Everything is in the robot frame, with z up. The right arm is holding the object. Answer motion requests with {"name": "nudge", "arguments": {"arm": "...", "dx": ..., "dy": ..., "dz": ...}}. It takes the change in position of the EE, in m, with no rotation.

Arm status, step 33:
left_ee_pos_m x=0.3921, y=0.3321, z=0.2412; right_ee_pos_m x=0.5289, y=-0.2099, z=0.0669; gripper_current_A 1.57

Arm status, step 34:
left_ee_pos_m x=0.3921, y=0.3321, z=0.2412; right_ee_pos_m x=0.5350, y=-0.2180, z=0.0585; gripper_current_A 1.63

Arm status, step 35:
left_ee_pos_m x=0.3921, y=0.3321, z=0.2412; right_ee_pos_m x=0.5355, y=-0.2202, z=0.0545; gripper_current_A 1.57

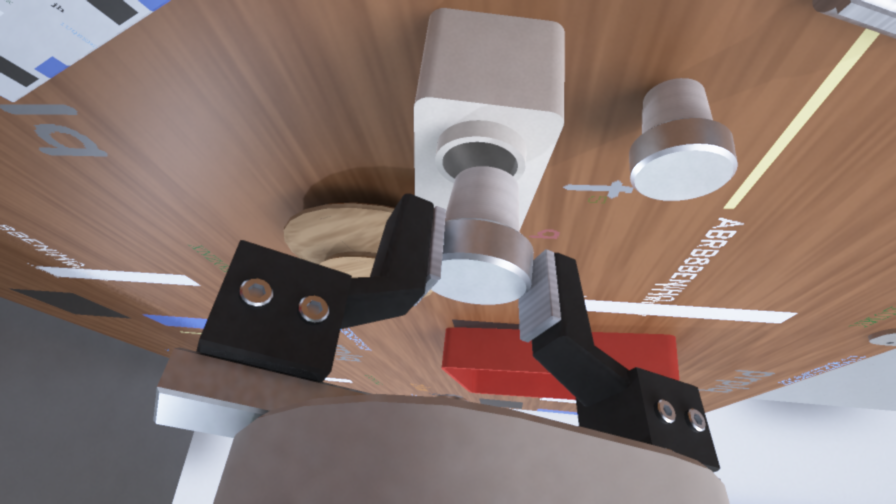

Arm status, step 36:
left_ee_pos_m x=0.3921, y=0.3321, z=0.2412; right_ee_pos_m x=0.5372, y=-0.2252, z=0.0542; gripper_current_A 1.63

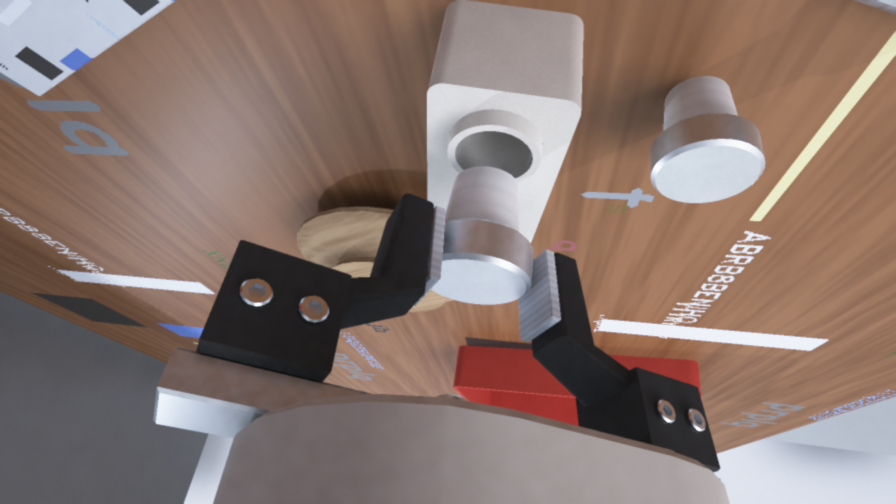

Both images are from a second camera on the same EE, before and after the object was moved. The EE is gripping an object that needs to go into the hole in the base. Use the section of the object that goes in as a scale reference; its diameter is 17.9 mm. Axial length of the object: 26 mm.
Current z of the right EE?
0.0542

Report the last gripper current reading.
1.63 A
